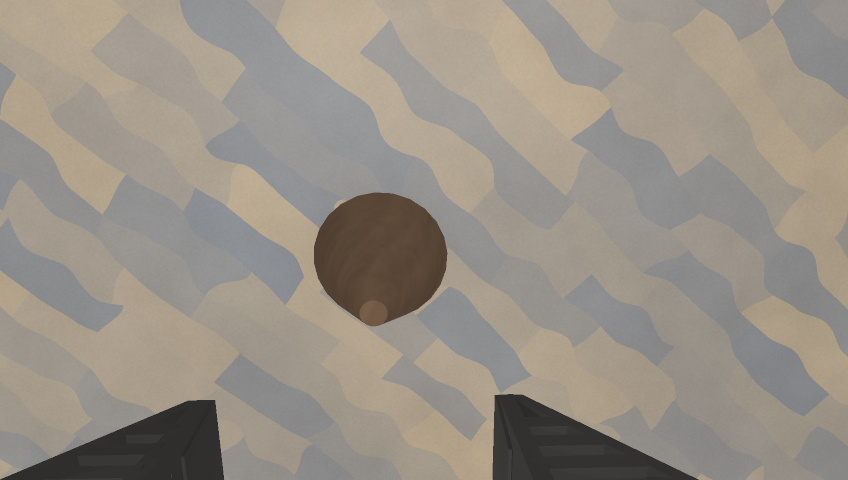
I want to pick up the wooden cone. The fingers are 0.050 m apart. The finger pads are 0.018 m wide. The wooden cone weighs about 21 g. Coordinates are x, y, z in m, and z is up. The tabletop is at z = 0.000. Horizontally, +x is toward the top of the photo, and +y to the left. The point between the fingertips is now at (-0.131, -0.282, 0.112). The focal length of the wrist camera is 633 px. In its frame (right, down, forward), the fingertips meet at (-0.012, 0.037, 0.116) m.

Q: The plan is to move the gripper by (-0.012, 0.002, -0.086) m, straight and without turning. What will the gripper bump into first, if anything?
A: Nothing
